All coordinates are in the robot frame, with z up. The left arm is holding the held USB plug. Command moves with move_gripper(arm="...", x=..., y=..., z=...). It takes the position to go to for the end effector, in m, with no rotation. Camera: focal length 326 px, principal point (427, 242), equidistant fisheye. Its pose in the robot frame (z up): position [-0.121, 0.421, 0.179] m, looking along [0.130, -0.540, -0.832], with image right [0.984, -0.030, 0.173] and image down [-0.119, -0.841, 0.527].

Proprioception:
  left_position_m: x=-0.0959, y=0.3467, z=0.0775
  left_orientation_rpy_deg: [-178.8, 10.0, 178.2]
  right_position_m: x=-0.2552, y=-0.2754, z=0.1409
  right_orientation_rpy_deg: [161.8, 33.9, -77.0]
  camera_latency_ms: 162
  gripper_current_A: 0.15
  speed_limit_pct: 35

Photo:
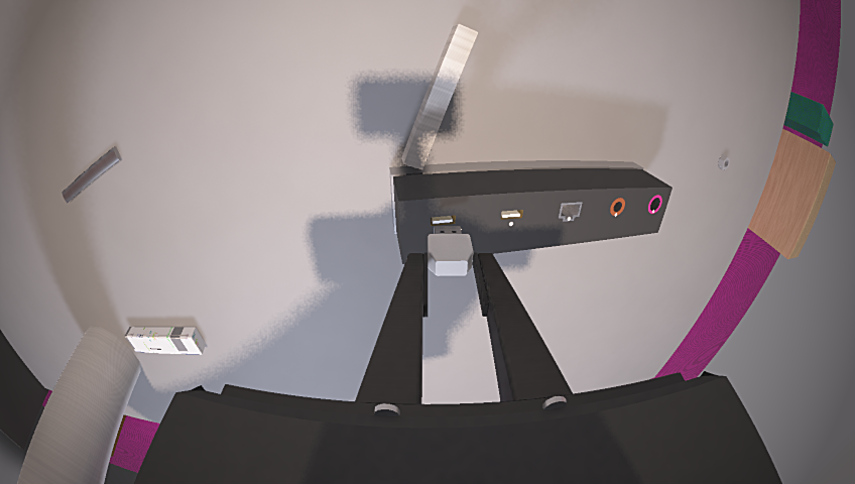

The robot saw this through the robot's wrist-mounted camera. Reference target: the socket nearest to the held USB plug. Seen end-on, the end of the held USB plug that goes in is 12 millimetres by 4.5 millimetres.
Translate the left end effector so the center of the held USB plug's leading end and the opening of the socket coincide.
move_gripper(arm="left", x=-0.0959, y=0.3467, z=0.0686)
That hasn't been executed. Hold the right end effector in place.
move_gripper(arm="right", x=-0.2552, y=-0.2754, z=0.1409)
